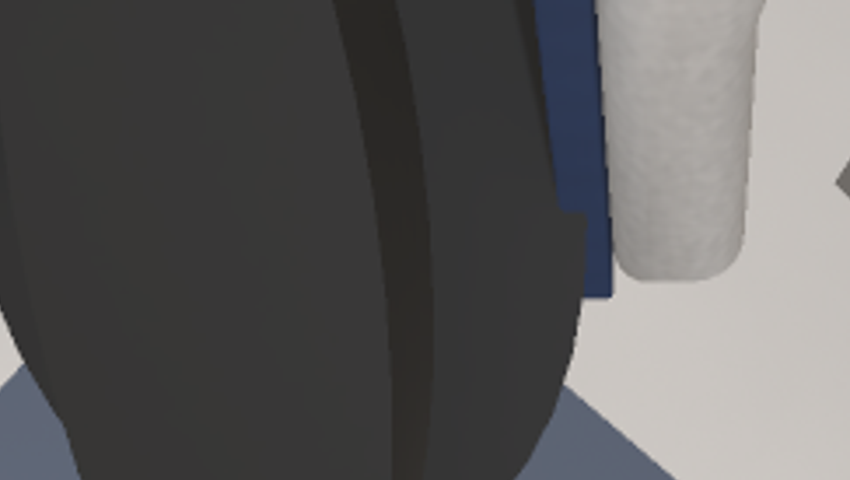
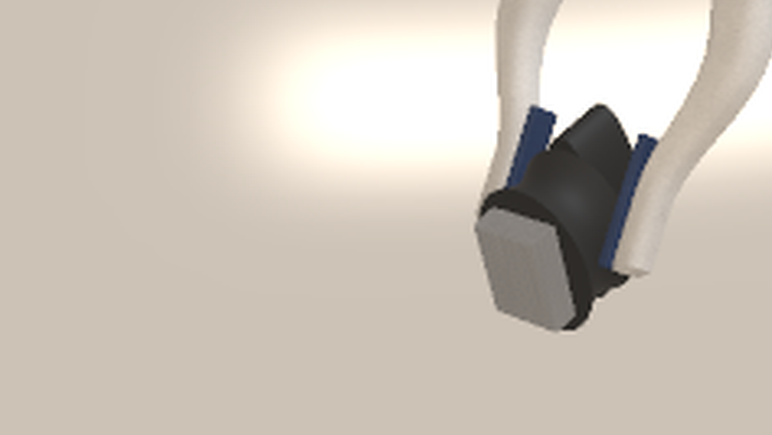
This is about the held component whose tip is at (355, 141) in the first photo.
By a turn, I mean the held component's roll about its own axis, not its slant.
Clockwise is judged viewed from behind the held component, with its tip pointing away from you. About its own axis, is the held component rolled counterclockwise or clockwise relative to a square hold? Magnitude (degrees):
0°

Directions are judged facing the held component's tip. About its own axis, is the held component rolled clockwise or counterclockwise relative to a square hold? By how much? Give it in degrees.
0°
